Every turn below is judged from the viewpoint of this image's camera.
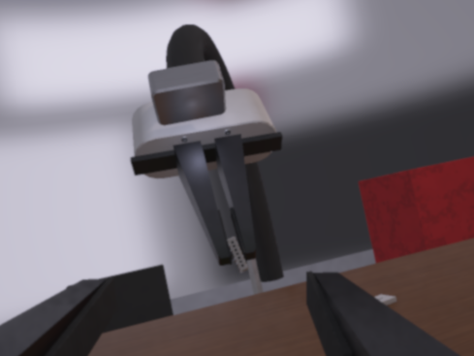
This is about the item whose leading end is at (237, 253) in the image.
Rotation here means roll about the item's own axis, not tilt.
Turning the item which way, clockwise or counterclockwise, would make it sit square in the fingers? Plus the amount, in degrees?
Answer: clockwise, 12 deg
